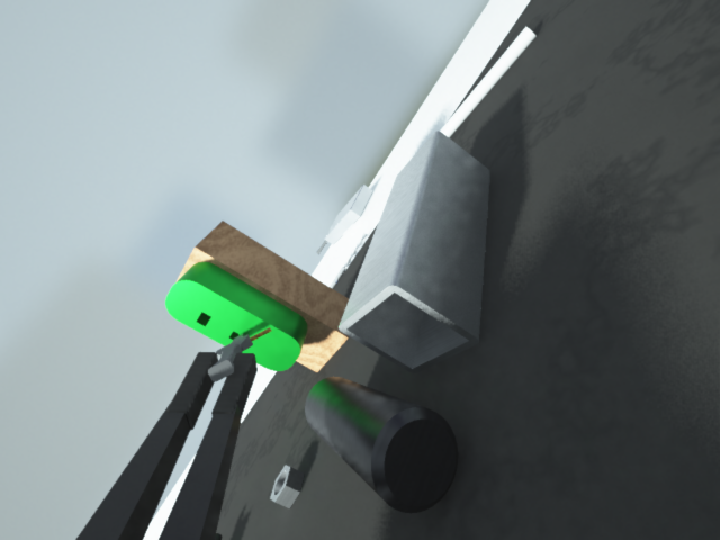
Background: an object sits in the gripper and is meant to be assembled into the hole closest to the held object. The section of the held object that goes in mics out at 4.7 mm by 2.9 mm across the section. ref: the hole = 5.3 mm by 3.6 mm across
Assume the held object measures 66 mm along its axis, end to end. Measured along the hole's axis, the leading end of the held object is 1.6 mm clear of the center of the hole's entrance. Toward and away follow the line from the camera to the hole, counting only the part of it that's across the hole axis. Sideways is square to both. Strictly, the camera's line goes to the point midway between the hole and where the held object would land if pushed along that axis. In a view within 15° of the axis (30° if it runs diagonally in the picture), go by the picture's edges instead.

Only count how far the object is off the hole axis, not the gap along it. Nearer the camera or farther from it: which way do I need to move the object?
Farther from it.
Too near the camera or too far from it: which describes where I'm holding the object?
Too near the camera.
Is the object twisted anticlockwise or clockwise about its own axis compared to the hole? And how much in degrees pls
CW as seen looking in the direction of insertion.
Hard to tell from this view: probably between 60 deg clockwise and 24 deg clockwise. A closer look or another angle would help.
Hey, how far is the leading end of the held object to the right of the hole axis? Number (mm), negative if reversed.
3
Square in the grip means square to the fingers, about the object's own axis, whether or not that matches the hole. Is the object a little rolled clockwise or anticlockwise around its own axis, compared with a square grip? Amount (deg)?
Unclear from this view: somewhere between 19 deg anticlockwise and 55 deg anticlockwise. I'd look again from closer, or from another side.
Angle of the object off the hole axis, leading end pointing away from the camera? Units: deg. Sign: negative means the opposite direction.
34
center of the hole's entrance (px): (234, 336)
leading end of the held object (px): (240, 338)
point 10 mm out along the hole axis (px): (226, 350)
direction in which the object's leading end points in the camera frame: [-0.22, 0.03, 0.98]
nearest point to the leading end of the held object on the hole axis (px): (233, 338)
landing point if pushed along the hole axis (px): (241, 336)
